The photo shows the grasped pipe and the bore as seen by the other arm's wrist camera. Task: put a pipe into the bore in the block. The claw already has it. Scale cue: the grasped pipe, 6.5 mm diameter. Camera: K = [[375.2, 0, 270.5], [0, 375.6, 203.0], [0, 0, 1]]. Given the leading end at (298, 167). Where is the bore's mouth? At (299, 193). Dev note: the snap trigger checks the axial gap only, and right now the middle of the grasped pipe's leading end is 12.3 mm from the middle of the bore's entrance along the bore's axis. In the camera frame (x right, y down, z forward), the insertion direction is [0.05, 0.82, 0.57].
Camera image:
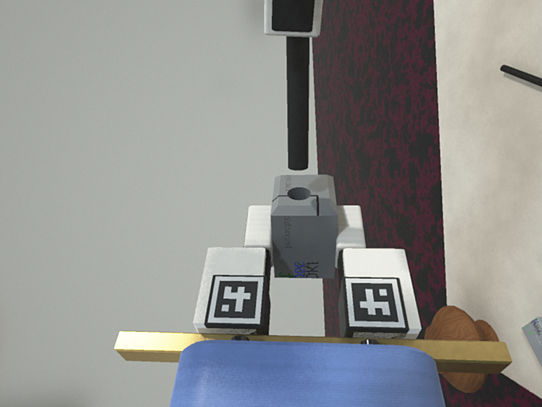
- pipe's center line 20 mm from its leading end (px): (298, 103)
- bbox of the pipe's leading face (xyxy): [288, 163, 308, 170]
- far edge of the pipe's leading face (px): (298, 163)
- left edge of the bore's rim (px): (287, 193)
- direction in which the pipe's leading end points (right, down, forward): [0.03, 0.91, 0.42]
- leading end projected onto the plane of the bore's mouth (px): (298, 198)

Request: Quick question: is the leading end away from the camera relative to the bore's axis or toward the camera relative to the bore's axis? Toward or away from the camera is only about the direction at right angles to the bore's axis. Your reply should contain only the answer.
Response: toward

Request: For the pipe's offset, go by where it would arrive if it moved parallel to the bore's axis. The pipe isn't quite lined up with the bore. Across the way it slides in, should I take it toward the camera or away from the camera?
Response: away

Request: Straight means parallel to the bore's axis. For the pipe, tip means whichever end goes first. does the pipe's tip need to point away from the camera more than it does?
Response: yes

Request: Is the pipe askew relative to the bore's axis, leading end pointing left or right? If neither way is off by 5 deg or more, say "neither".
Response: neither
